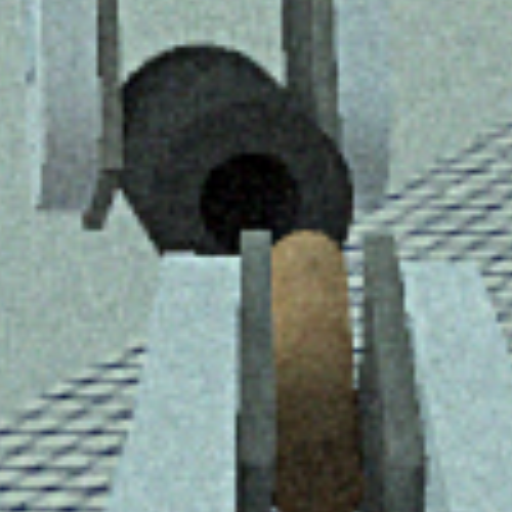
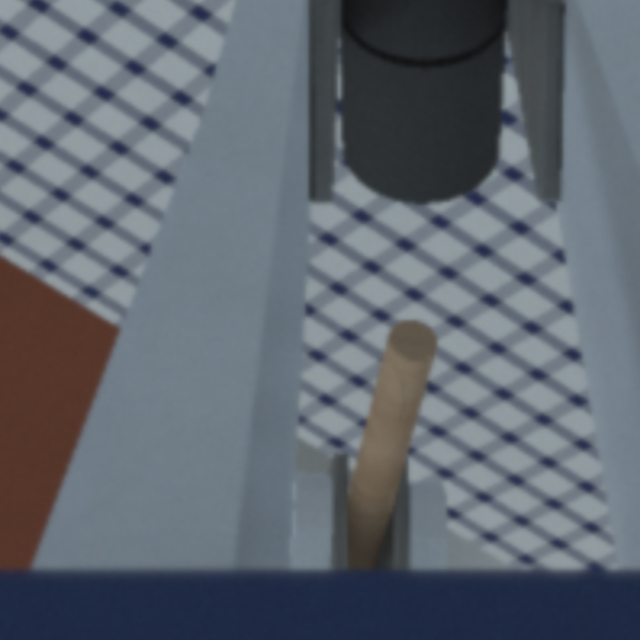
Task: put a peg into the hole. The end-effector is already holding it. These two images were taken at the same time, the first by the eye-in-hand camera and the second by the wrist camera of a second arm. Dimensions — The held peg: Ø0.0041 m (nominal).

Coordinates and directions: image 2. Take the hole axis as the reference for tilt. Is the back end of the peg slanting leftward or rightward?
It slants leftward.

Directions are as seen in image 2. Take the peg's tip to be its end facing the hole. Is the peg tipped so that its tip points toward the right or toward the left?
Its tip points toward the right.

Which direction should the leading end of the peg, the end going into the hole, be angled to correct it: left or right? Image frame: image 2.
left

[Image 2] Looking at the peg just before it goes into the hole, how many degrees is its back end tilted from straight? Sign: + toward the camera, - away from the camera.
-3°

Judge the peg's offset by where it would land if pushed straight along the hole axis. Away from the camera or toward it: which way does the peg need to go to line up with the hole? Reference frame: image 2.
away

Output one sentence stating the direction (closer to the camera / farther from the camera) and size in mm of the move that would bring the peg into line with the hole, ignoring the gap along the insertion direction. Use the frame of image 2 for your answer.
Move it 0.7 mm farther from the camera.

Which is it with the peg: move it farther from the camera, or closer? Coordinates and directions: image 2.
Move it farther from the camera, 0.7 mm.
